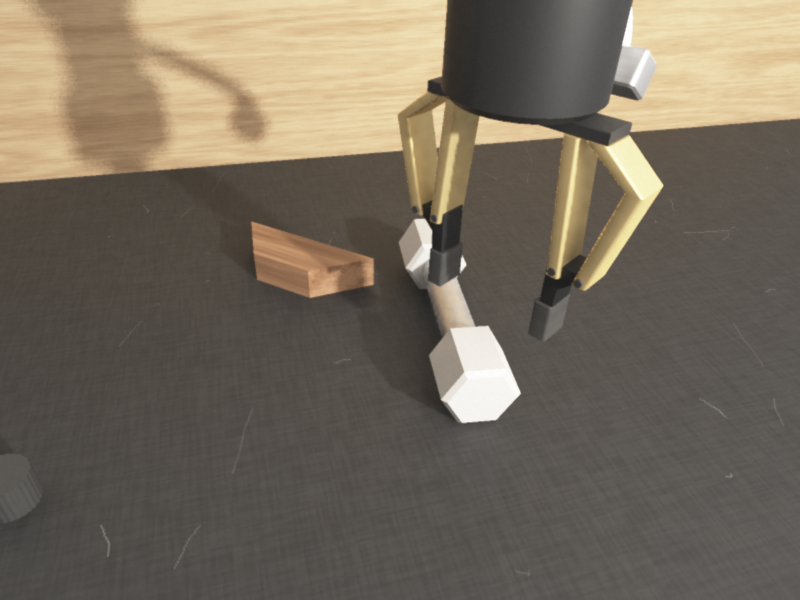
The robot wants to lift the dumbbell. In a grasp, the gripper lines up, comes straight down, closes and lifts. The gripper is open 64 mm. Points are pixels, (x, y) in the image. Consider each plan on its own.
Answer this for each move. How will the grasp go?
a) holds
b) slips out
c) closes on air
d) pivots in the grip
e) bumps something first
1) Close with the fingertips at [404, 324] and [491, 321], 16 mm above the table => a
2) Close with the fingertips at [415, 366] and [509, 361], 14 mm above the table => d
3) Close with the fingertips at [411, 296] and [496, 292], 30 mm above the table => b
